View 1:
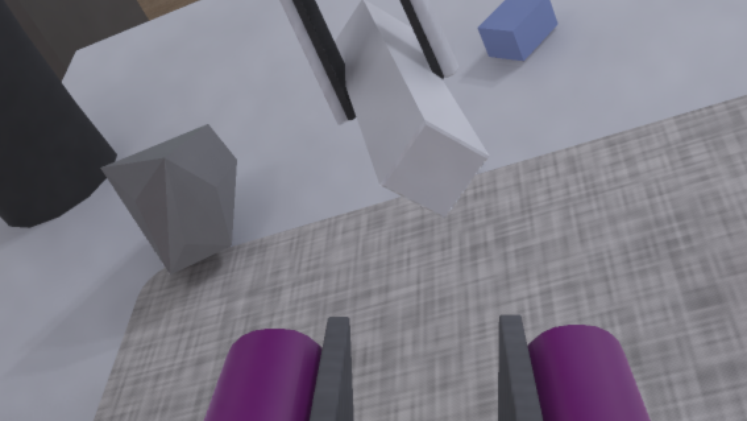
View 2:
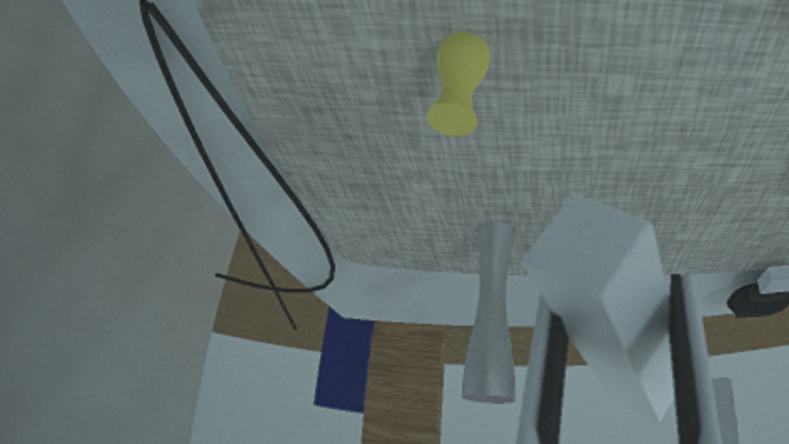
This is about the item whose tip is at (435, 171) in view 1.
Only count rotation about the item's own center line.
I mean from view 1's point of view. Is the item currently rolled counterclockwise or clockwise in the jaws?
Counterclockwise
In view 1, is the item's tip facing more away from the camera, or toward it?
Toward
